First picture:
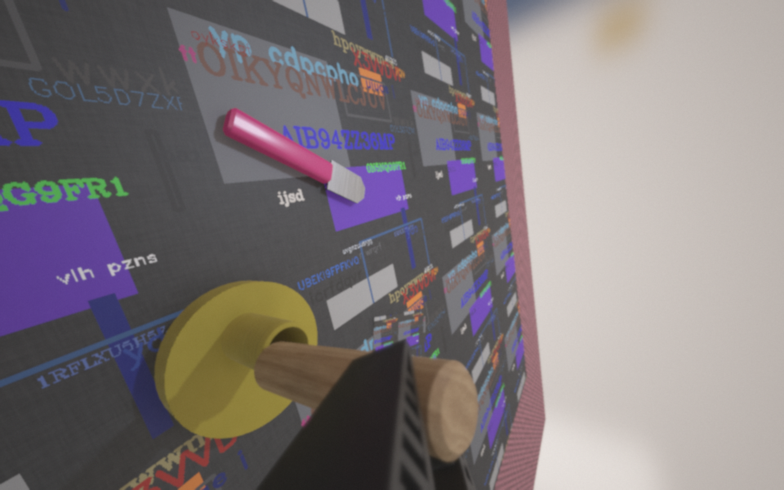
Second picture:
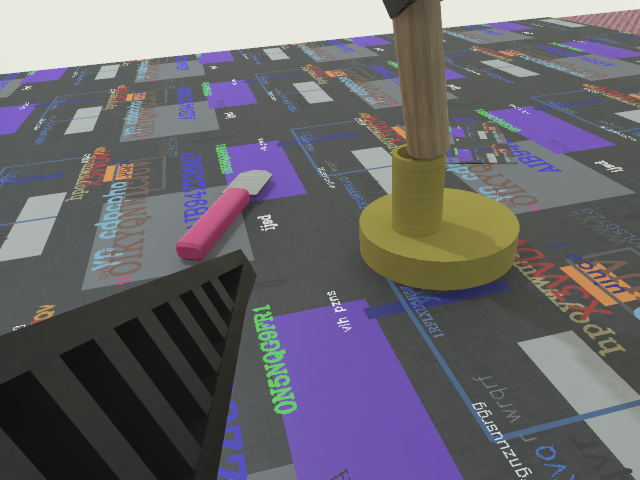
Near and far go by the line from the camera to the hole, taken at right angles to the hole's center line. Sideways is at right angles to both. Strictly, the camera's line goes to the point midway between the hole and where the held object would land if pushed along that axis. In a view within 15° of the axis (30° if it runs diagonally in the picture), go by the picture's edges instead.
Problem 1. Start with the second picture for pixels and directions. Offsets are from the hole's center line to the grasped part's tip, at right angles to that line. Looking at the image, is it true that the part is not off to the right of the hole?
No
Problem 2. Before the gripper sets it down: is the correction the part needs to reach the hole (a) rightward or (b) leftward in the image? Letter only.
b
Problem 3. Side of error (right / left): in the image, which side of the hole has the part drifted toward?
Right
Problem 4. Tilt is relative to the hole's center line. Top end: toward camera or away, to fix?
away
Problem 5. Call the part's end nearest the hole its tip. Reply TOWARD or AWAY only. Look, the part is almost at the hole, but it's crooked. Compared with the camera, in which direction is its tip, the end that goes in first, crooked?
AWAY
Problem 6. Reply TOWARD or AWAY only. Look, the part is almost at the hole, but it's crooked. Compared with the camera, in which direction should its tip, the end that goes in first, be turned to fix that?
TOWARD
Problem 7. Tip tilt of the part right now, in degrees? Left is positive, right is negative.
-7°
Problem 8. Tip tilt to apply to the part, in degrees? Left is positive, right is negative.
+7°
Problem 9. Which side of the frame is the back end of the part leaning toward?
Left
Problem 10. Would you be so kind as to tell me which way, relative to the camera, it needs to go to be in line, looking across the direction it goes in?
Away from the camera
